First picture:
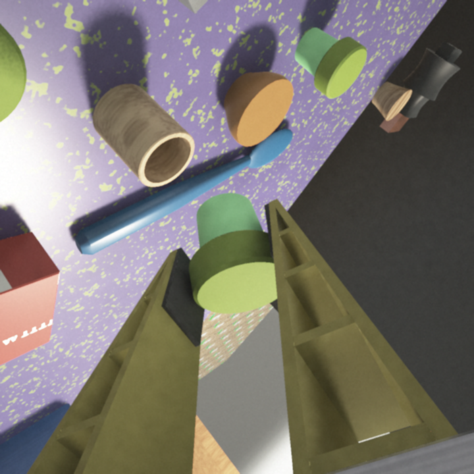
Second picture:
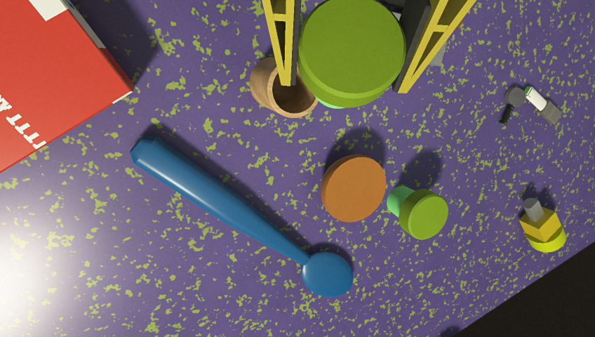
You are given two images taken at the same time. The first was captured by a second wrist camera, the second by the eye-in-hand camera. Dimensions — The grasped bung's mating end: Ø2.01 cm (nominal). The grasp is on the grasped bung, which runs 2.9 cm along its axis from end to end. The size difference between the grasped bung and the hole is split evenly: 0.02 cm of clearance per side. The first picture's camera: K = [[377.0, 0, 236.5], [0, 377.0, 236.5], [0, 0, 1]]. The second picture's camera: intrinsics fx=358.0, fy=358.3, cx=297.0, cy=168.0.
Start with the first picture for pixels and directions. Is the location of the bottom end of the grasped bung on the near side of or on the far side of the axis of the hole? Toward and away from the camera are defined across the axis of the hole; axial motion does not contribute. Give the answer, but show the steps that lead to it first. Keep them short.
The first picture: leading end at (224, 213), hole at (168, 160)
The second picture: leading end at (337, 81), hole at (295, 89)
Let g be the gap along the axis, d the offset away from the first picture's camera, and s the offset to the right in the first picture
s ≈ 1.3 mm
In the first picture it looks 23.8 mm out along the axis: 0.83 g + 0.56 d = 23.8
In the second picture it looks -5.9 mm across the axis (down is positive): 1.0 d - 0.08 s = -5.9
Solving: g = 32.6 mm, d = -5.8 mm
So: Near side

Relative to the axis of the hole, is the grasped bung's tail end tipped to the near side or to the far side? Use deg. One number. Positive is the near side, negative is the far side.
22

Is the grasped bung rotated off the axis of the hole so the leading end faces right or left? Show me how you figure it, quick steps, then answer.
Leading end at (224, 213)
20 mm back along its center line: (238, 264)
If it were straight, that would be at (267, 257)
The difference has a component of 25.5 px left
At about 3.39 px/mm, that's 25.5 / 3.39 = 7.5 mm
Its tail end leans asin(7.5 / 20) = 22° that way, so its leading end points right
So: Right
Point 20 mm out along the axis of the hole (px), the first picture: (202, 196)
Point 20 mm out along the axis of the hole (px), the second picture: (315, 94)
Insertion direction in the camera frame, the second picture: [-0.36, -0.29, 0.88]
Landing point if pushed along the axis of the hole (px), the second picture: (301, 75)
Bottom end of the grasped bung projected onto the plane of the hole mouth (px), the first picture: (164, 151)

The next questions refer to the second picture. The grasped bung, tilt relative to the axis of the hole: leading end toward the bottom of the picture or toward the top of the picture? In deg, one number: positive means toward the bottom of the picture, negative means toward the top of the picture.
19

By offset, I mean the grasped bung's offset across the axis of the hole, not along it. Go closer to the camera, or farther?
Closer.

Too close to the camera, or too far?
Too far.
